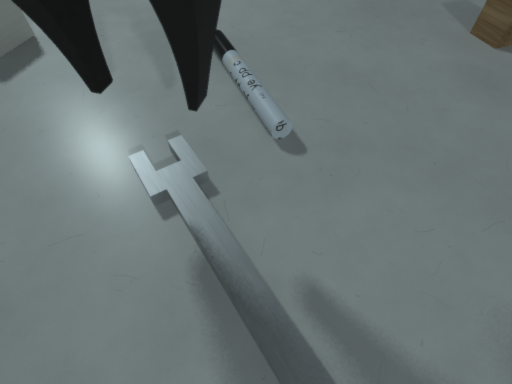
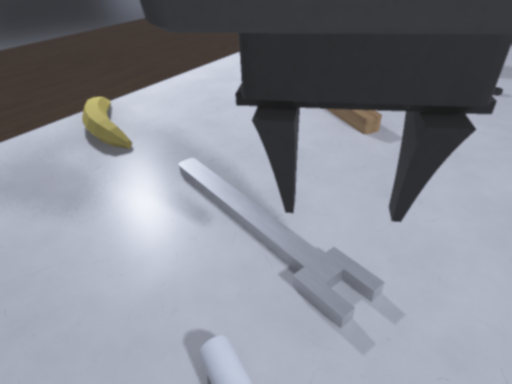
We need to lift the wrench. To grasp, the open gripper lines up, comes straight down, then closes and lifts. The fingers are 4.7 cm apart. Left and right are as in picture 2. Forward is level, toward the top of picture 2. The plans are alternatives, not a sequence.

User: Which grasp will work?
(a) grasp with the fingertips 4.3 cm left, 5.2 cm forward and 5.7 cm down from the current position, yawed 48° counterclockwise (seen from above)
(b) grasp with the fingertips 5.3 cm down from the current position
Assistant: (a)
